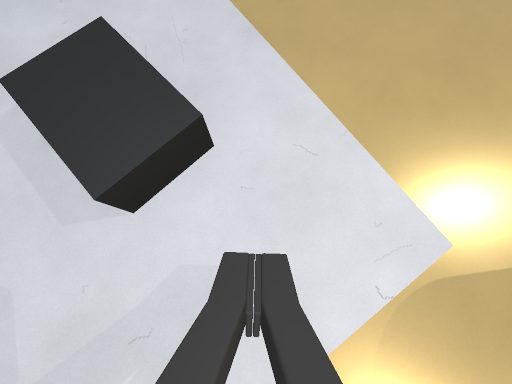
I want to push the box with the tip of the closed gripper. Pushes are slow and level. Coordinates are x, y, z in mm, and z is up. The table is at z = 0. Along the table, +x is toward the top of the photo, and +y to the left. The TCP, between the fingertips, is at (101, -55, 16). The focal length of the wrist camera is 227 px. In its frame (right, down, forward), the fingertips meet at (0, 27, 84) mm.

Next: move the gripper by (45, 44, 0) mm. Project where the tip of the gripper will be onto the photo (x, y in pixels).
(152, 154)

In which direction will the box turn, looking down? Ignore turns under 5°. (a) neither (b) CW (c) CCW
a

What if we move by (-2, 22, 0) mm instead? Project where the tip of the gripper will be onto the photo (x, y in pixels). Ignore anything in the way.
(196, 270)

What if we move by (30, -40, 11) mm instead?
(365, 179)

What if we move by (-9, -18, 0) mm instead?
(303, 291)
